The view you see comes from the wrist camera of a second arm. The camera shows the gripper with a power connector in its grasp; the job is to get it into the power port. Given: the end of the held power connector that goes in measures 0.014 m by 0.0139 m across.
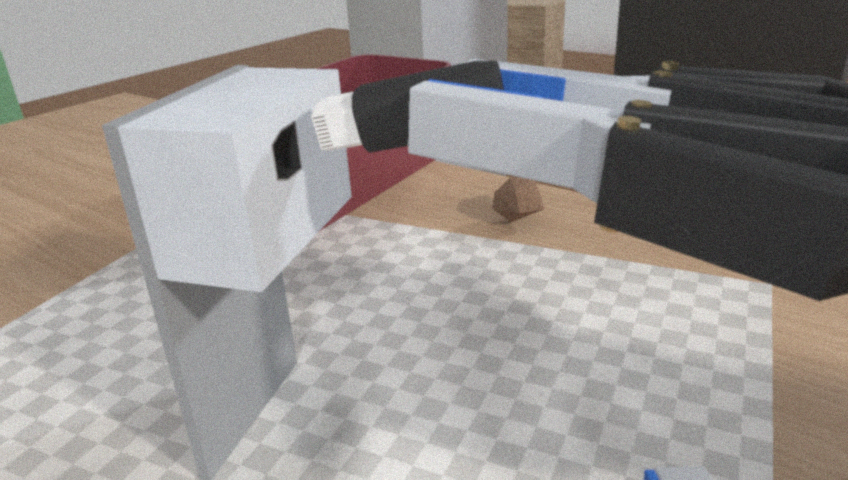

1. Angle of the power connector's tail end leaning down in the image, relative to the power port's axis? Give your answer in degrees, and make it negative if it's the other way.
-12.8
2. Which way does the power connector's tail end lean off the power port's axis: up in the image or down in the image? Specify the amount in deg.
Up, 12.8°
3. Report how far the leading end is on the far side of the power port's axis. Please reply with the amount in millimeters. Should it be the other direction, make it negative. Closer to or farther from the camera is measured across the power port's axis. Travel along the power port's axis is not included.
5.0
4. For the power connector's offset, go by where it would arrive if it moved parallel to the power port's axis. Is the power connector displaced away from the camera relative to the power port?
Yes
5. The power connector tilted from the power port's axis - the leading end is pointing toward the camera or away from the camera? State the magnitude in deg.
Toward, 1.9°
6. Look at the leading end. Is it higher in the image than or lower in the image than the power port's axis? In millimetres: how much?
Higher, 8.3 mm
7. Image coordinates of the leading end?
(323, 126)
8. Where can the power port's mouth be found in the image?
(286, 153)
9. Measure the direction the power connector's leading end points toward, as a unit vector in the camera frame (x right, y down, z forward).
[-0.95, 0.13, 0.27]
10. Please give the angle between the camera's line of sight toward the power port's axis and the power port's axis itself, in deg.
62.0°
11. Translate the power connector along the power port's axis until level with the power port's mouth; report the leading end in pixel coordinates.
(295, 125)
